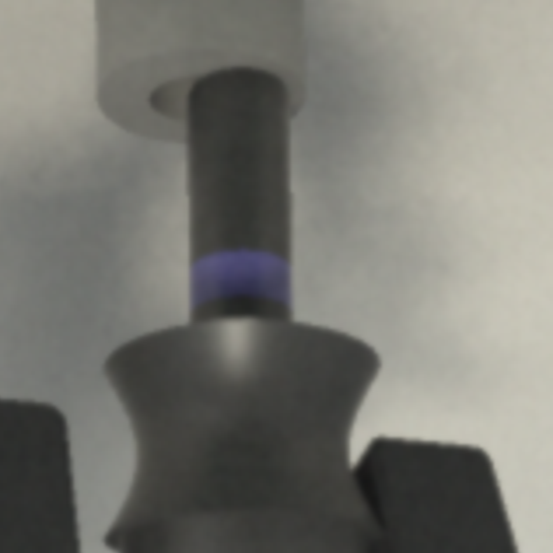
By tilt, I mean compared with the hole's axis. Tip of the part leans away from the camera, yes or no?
Yes

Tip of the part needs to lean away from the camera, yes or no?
No

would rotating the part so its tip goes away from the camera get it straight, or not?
no

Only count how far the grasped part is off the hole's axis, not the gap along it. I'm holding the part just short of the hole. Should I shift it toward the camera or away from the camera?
I should shift it away from the camera.

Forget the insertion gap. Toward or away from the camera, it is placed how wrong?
Too much toward the camera

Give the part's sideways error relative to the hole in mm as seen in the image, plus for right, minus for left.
+2.2 mm
